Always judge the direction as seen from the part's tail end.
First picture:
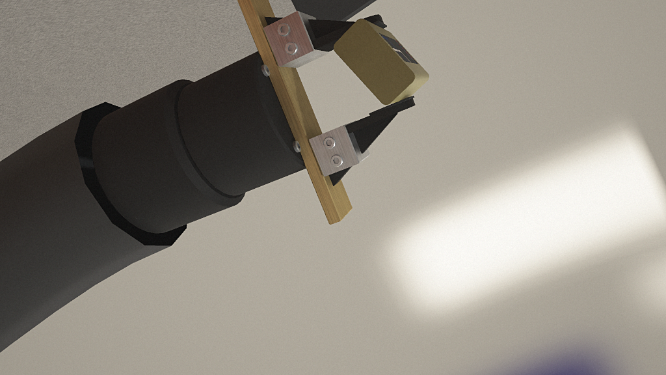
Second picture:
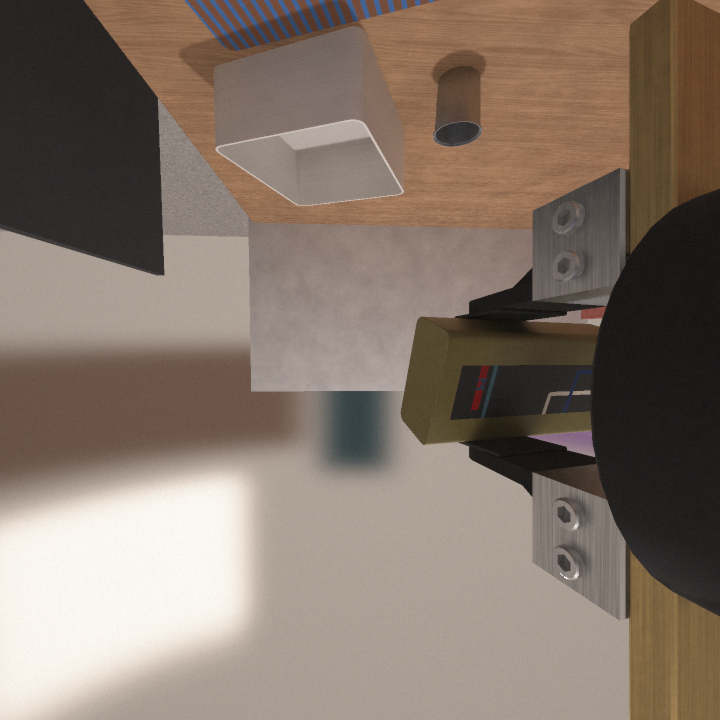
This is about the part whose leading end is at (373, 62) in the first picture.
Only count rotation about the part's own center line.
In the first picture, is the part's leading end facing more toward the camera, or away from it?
toward

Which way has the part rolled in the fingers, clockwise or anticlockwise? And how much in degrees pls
21 deg clockwise

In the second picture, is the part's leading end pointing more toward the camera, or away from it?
away
